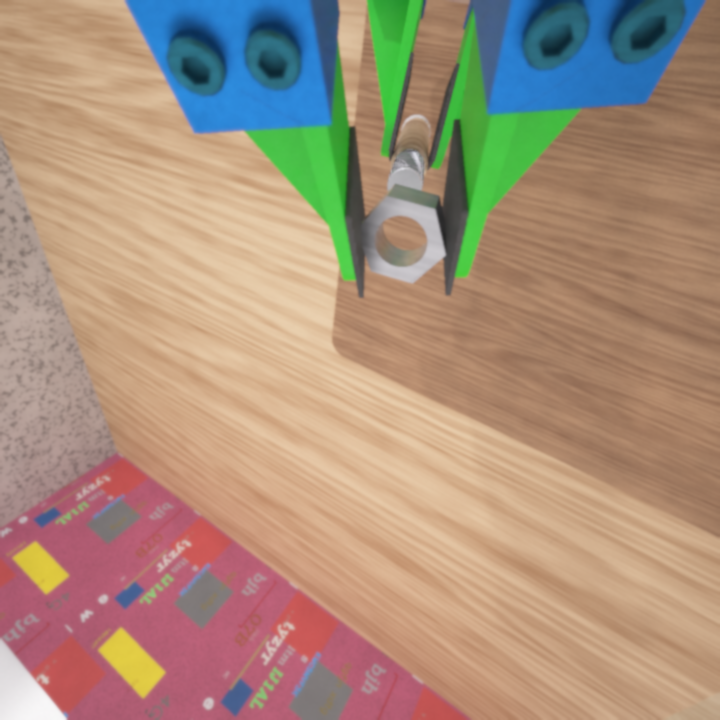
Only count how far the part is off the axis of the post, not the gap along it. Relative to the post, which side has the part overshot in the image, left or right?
Right
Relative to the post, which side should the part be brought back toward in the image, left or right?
Left
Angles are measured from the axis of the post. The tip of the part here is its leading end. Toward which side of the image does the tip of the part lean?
Right
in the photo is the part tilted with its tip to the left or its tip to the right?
right
